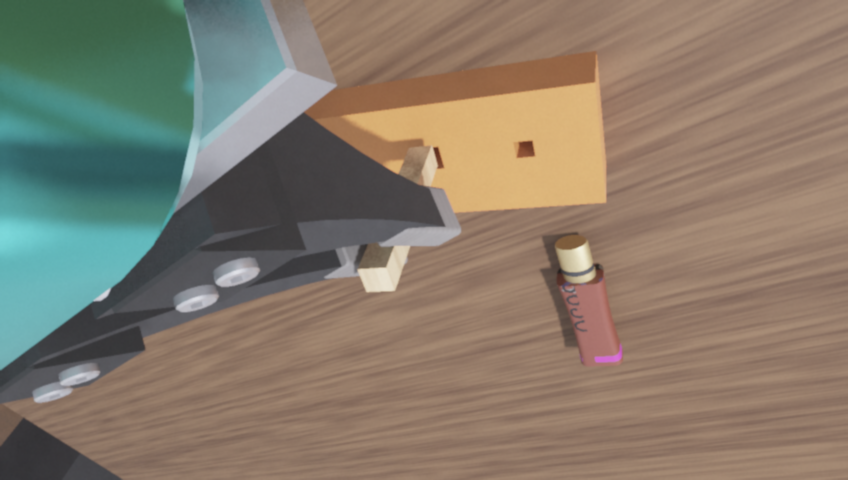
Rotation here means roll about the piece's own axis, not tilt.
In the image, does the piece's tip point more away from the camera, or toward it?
Away
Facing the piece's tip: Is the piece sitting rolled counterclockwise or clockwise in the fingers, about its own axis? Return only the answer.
Counterclockwise
